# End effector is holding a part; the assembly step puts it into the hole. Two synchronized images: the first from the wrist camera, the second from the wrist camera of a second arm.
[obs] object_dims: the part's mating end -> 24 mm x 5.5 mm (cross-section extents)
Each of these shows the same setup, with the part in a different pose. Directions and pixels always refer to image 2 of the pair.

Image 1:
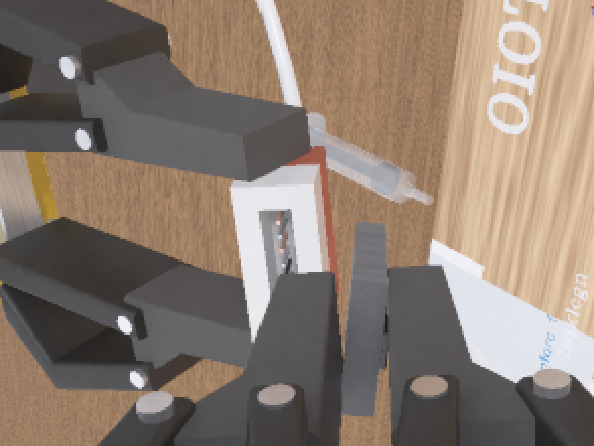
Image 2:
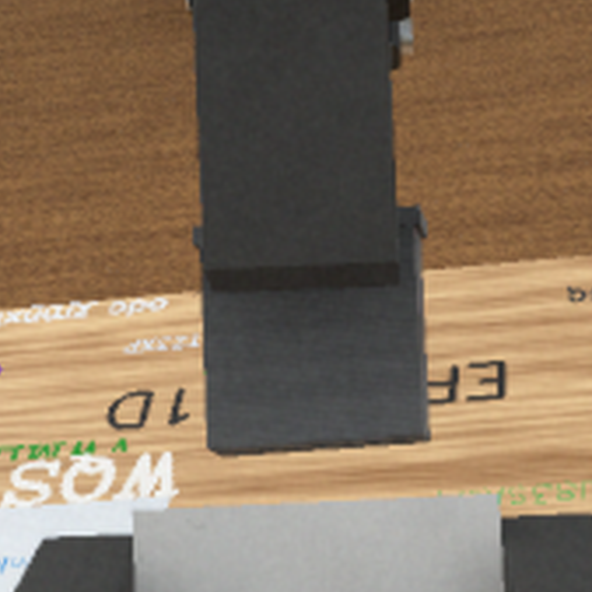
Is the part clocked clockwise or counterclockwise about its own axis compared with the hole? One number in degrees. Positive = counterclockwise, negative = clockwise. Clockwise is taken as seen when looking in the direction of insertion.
-9.4
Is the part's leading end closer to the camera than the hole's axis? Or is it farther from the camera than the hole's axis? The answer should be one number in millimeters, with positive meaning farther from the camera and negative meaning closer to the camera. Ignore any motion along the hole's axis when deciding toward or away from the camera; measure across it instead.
+16.8
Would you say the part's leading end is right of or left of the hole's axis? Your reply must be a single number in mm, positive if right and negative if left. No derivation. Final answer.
+0.2
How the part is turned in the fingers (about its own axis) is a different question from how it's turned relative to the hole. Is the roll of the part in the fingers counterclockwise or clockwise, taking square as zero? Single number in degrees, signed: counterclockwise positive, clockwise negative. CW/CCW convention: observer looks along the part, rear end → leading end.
-9.4

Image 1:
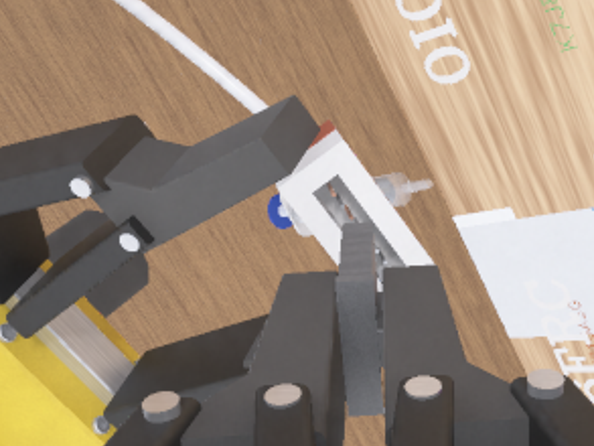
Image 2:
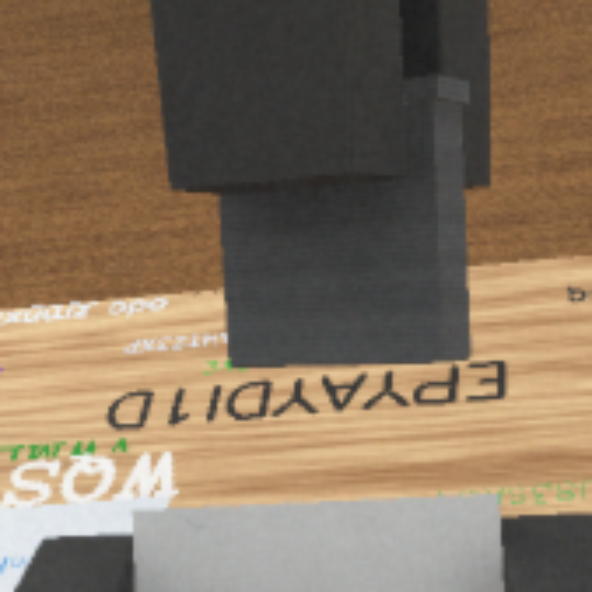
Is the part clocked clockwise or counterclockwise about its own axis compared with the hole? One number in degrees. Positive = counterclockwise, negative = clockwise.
-30.8
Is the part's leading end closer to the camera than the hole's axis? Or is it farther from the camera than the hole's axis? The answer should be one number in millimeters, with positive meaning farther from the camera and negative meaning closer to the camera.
-4.9
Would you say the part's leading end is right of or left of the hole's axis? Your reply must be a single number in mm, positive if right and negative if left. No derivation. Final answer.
+3.3
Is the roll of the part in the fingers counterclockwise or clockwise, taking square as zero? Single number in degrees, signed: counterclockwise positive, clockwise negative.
0.0

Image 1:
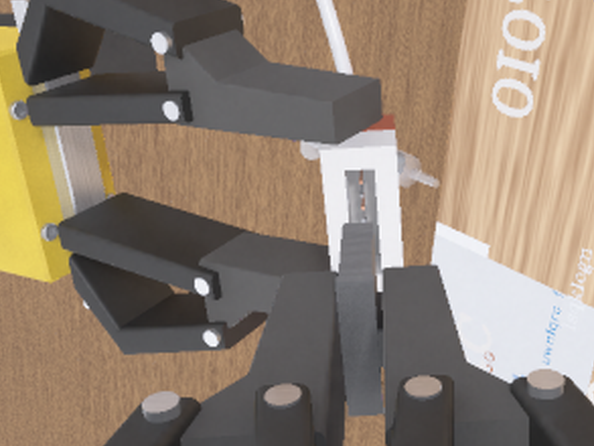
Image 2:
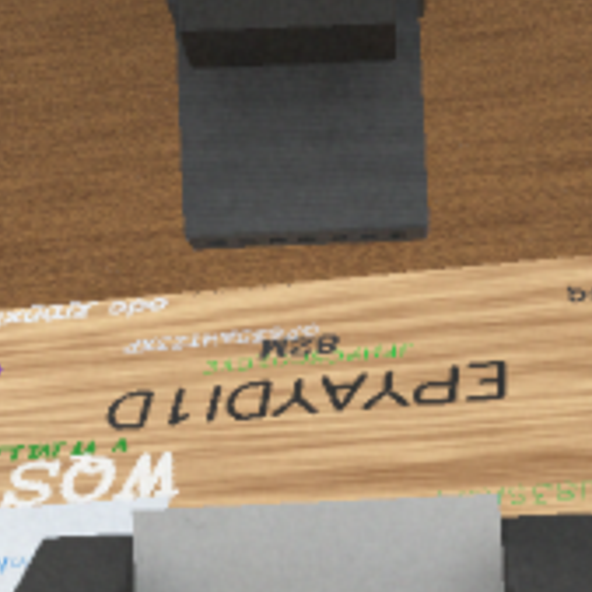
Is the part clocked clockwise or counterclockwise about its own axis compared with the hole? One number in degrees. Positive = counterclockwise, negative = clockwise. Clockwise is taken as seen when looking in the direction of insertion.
0.0
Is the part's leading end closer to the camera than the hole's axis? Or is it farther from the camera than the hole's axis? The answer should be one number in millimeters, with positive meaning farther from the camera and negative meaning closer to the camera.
0.0
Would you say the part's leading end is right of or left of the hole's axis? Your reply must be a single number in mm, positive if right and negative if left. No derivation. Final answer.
0.0
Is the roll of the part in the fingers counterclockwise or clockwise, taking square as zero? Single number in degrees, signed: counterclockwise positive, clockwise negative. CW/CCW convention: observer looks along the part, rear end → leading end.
0.0
